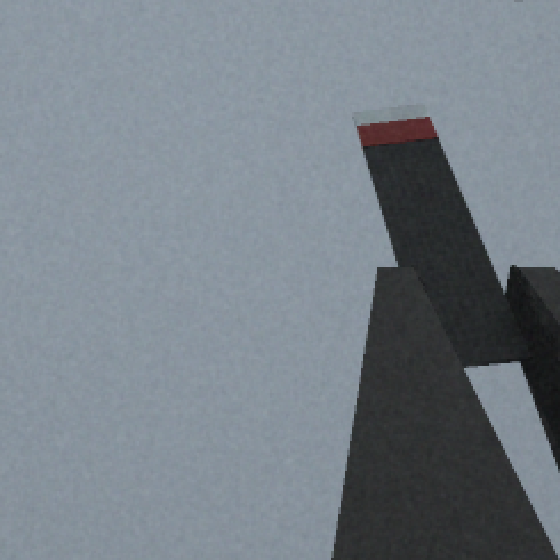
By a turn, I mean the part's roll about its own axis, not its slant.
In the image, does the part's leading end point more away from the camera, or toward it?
away
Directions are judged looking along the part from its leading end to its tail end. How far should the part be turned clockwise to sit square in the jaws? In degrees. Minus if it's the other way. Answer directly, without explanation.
-9
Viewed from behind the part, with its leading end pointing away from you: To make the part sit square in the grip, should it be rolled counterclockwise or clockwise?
clockwise
